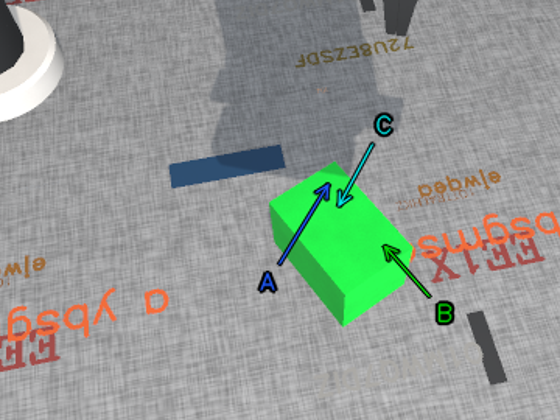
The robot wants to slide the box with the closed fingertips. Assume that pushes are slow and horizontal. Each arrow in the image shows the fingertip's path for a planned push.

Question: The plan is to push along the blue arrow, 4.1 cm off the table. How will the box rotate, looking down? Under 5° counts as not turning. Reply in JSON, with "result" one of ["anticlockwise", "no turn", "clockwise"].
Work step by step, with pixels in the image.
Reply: The push goes from (279, 263) to (327, 185).
In the image, it goes mostly up.
The center of mass is at (338, 244). Projected to the push's height, it's at (339, 228).
The push's line passes left of the center of mass.
Pushing up, left of the center of mass, turns it clockwise.
Answer: {"result": "clockwise"}
